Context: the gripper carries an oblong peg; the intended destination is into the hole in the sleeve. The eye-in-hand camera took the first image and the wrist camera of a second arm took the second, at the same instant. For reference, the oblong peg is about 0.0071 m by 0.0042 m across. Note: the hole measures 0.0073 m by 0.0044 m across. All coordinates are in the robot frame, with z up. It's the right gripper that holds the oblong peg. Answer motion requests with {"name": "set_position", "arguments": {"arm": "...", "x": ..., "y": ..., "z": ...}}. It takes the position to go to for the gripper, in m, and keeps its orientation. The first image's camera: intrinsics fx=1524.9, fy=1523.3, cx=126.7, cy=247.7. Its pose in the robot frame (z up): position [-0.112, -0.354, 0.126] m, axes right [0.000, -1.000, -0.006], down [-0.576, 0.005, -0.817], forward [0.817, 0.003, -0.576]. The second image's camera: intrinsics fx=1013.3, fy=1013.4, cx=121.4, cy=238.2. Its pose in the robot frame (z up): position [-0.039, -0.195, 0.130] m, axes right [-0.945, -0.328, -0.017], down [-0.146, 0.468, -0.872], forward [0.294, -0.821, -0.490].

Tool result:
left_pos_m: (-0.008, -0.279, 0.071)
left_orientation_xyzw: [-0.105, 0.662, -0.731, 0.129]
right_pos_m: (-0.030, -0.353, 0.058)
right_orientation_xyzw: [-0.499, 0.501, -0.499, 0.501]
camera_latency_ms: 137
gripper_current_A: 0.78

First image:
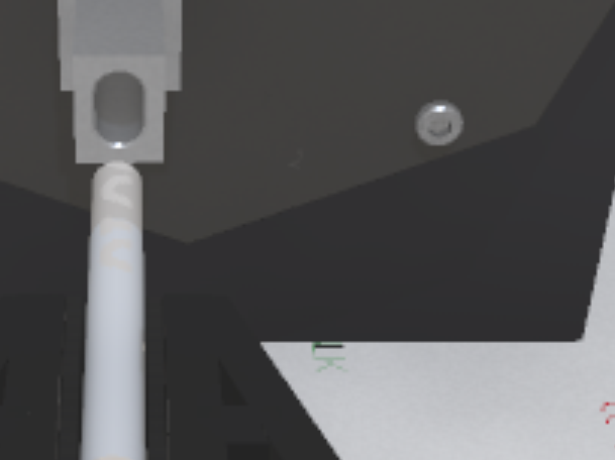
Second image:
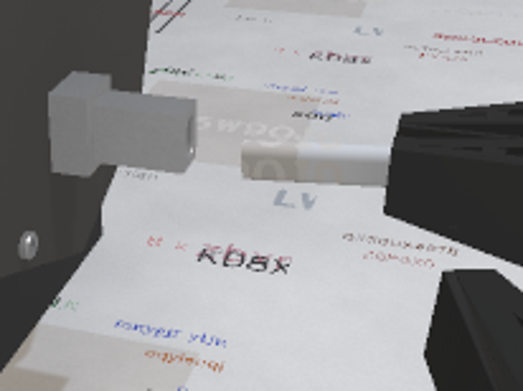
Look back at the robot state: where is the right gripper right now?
(-0.030, -0.353, 0.058)
